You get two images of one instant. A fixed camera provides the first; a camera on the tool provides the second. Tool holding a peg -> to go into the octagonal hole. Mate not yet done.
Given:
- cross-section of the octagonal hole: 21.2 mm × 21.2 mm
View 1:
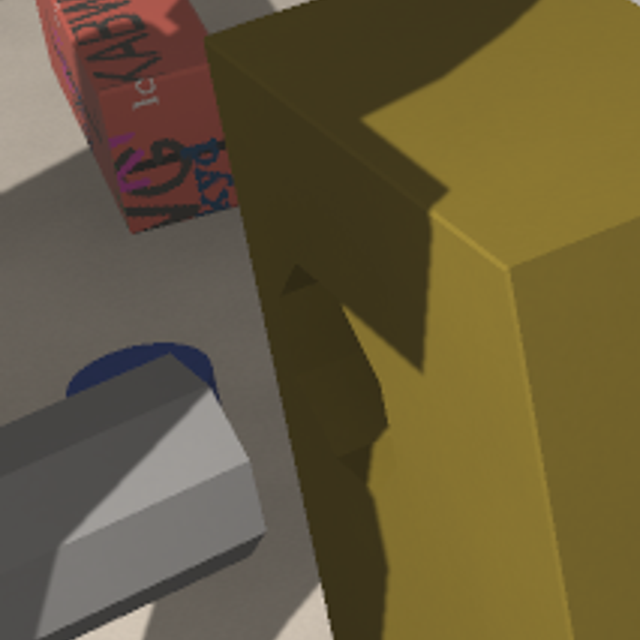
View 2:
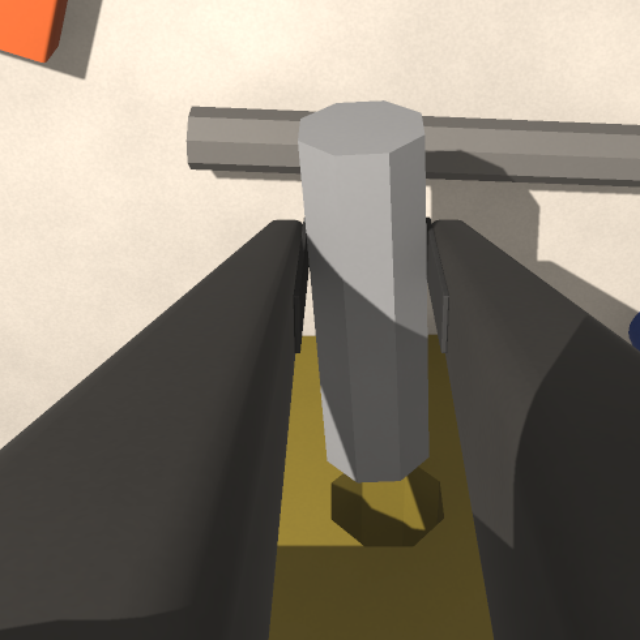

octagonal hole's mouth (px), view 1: (337, 380)
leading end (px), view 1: (210, 455)
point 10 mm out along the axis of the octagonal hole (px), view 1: (237, 419)
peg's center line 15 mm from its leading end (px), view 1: (57, 524)
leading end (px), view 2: (377, 443)
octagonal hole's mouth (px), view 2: (386, 500)
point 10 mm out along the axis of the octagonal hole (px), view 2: (387, 463)
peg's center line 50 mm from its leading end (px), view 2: (365, 210)
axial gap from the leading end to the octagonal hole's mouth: 14 mm
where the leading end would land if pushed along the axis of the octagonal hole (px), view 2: (376, 495)
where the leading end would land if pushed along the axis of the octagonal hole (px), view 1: (348, 399)
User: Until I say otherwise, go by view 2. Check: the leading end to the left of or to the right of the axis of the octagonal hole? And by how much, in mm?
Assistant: left, 2 mm
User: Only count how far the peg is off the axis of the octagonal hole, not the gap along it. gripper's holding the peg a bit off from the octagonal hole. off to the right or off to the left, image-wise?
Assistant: to the left
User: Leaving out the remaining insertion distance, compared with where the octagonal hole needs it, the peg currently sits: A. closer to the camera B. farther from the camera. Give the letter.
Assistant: B
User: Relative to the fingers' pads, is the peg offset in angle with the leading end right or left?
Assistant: right
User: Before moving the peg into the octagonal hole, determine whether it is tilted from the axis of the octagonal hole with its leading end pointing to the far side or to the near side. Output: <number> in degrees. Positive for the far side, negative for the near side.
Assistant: -1
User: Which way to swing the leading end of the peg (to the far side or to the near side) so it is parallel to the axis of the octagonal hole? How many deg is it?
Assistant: far side, 1 deg
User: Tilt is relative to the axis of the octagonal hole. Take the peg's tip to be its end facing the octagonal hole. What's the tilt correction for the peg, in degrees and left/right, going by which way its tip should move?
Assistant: 3° left
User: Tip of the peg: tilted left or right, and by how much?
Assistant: Right by 3°
